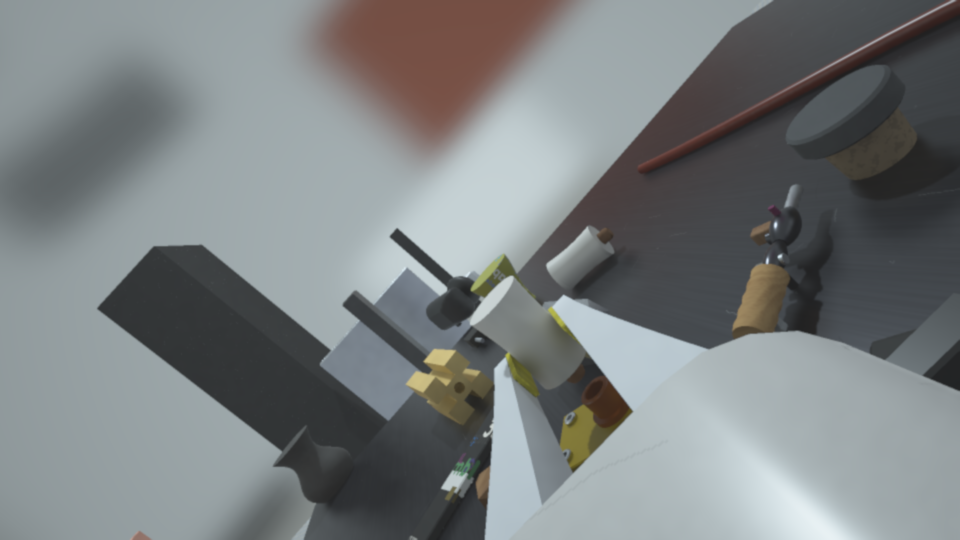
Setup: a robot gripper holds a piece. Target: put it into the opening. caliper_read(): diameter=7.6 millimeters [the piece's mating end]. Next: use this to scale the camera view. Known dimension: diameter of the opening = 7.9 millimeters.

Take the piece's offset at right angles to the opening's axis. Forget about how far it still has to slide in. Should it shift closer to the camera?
Yes

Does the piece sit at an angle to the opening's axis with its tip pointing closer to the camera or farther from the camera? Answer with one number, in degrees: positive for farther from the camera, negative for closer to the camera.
0
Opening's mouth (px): (593, 389)
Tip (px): (578, 376)
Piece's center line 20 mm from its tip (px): (536, 339)
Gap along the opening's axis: 3.9 mm
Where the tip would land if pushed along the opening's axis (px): (587, 383)
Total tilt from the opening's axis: 0°
